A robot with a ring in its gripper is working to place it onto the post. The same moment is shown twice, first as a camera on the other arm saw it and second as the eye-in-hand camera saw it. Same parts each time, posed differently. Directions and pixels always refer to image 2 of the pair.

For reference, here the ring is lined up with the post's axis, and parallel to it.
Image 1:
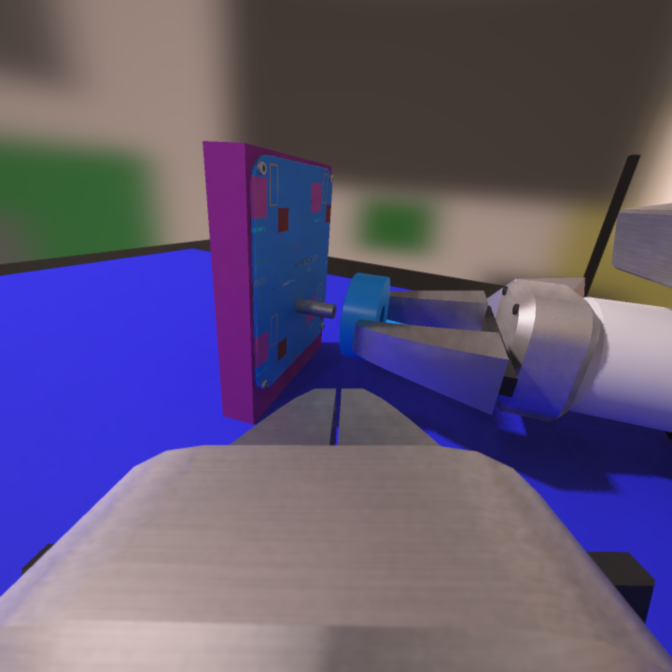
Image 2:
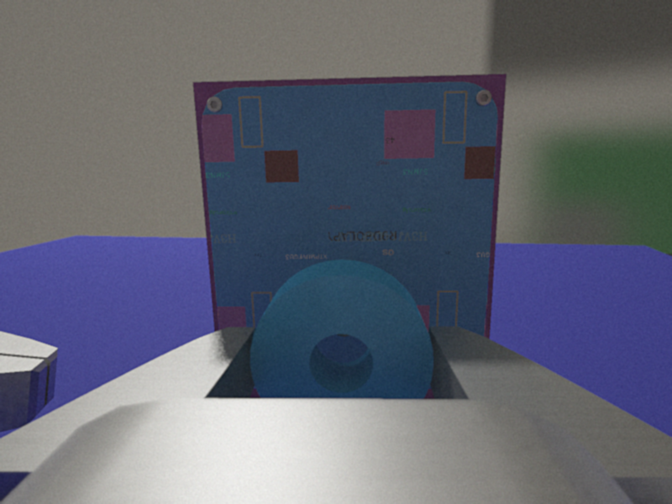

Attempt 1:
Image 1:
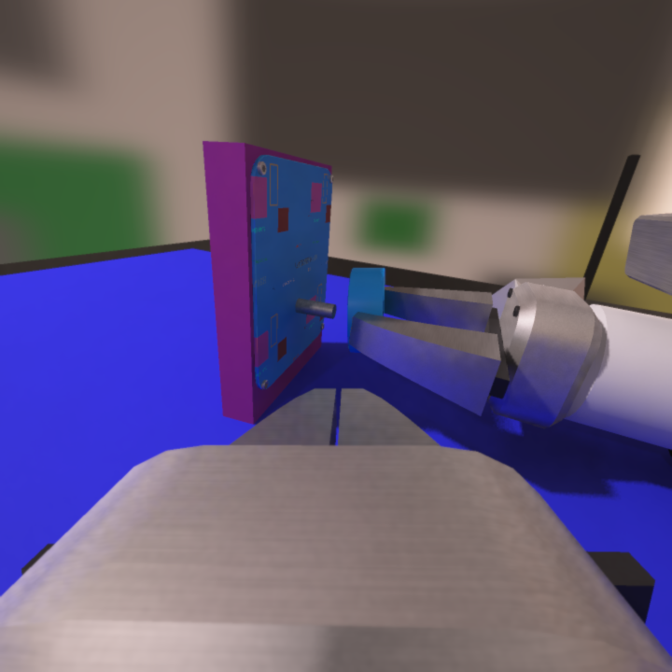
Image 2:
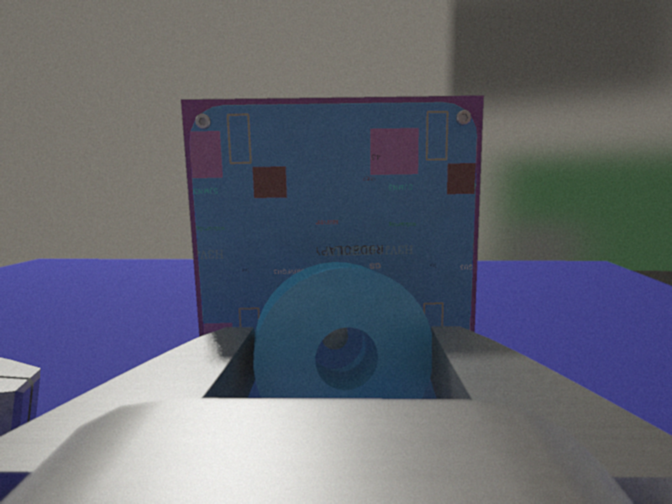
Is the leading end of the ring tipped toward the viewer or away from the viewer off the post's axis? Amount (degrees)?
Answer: 5.2 degrees away
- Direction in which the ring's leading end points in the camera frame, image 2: [-0.18, -0.07, 0.98]

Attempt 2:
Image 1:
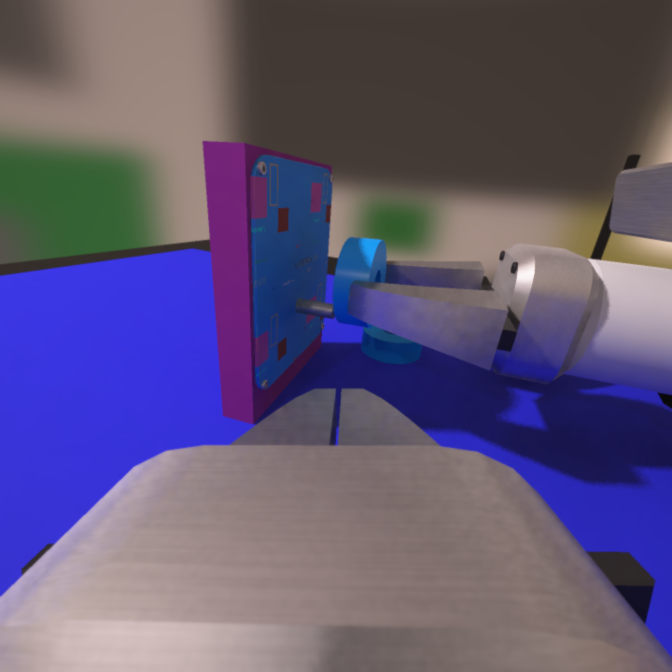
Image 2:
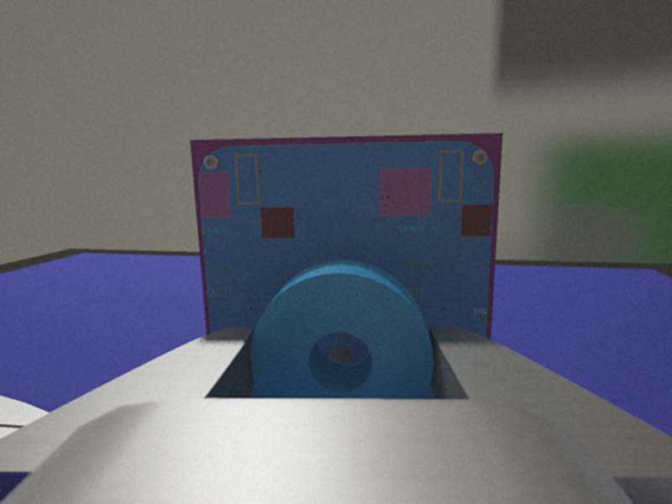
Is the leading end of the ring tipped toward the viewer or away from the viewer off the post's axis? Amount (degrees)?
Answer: 1.1 degrees away
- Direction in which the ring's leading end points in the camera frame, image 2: [0.08, -0.19, 0.98]

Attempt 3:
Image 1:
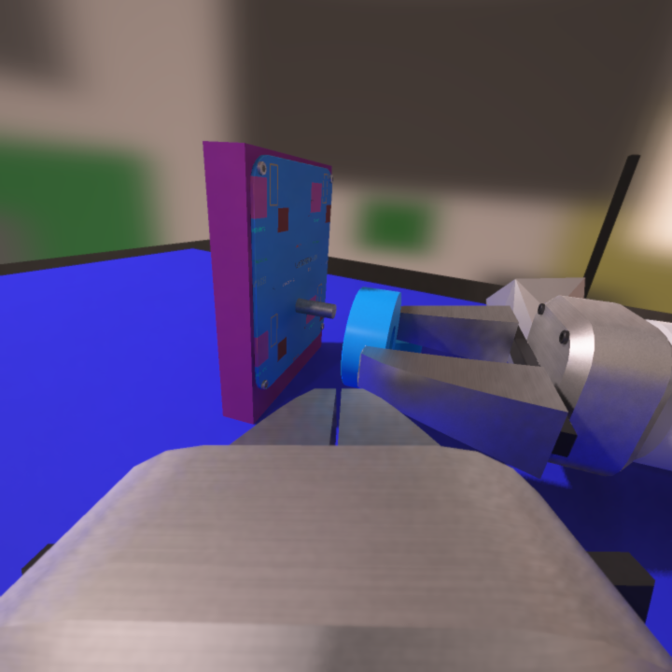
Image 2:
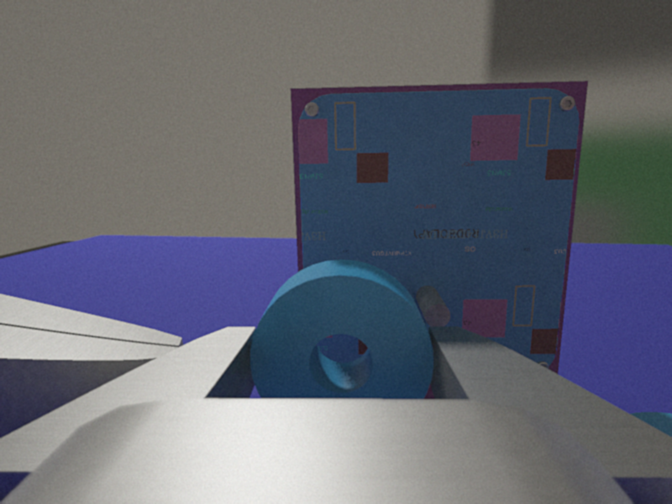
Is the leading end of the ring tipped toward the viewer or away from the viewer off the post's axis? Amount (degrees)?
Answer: 0.0 degrees
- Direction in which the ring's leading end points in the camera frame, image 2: [0.04, -0.22, 0.97]

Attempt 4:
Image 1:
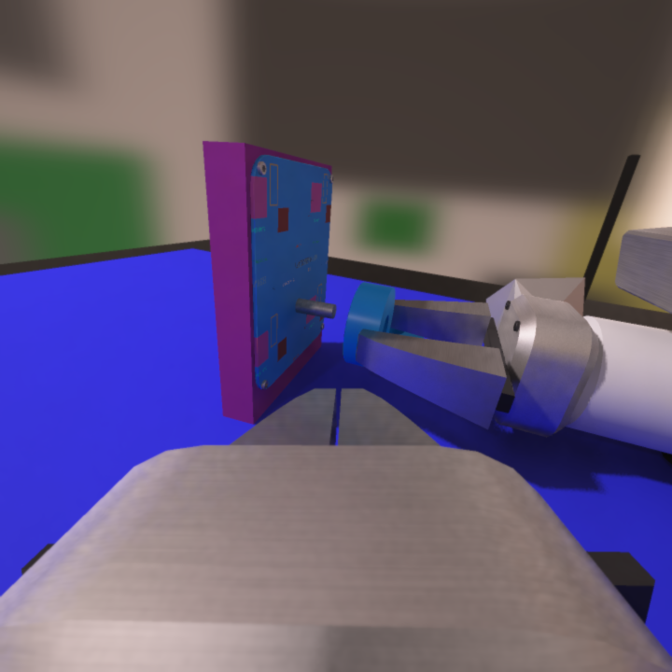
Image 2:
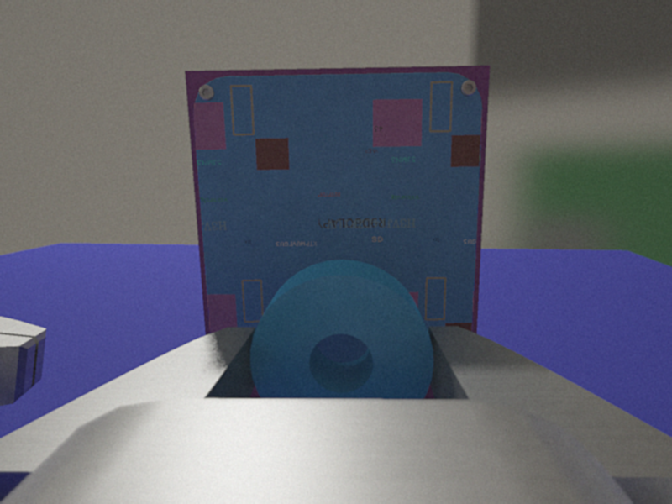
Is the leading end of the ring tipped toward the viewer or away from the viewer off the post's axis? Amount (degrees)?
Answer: 1.8 degrees toward
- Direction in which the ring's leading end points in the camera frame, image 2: [0.04, -0.22, 0.97]

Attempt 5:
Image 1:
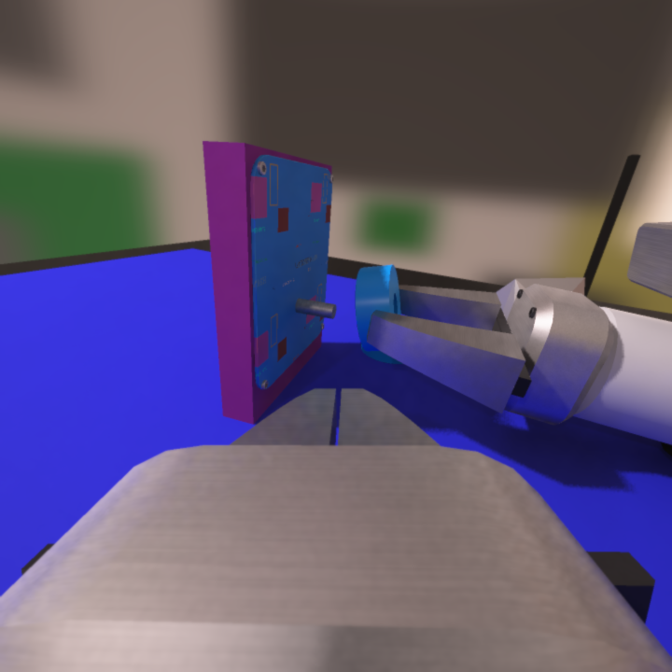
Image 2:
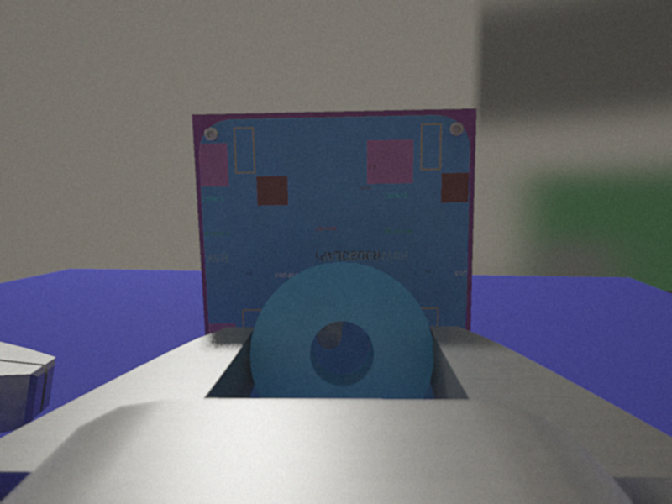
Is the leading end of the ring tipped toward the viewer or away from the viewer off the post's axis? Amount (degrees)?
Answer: 13.1 degrees away
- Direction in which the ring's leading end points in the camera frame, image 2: [-0.01, 0.09, 1.00]
